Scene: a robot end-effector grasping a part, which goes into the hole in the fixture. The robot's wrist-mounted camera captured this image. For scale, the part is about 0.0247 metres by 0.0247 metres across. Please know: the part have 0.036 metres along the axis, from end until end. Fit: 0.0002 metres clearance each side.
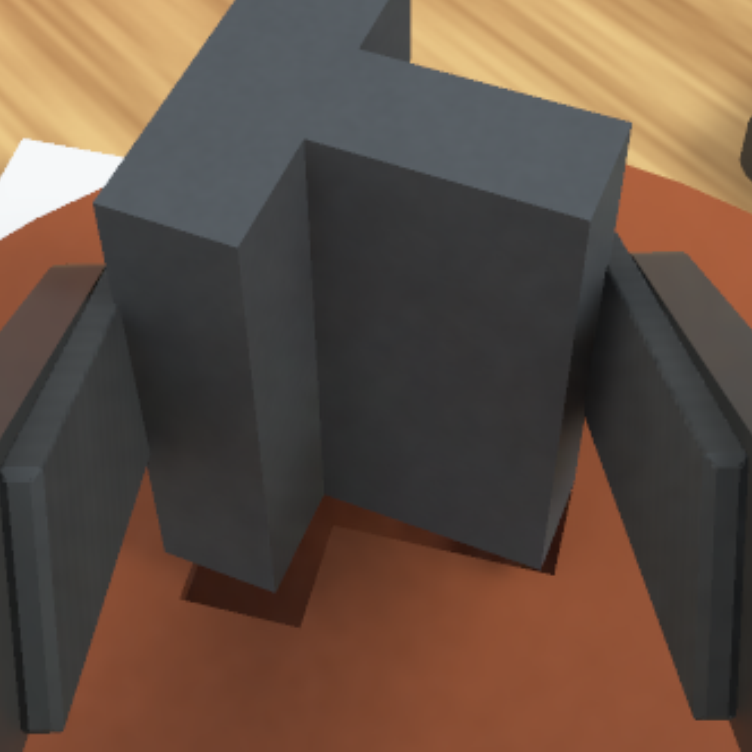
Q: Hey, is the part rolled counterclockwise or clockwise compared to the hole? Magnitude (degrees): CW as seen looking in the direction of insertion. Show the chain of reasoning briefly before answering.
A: Across its lower end, its midline runs from (240, 416) to (558, 524)
Matched to the hole, that would run from (232, 433) to (563, 505)
So it's rolled about 7° clockwise
Final answer: 7° clockwise
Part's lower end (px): (394, 468)
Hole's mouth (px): (396, 489)
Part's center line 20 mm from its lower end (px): (395, 294)
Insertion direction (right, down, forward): [0.01, 0.65, 0.76]
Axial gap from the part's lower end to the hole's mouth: 2.8 mm
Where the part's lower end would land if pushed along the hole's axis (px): (394, 490)
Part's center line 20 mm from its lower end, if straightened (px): (395, 294)
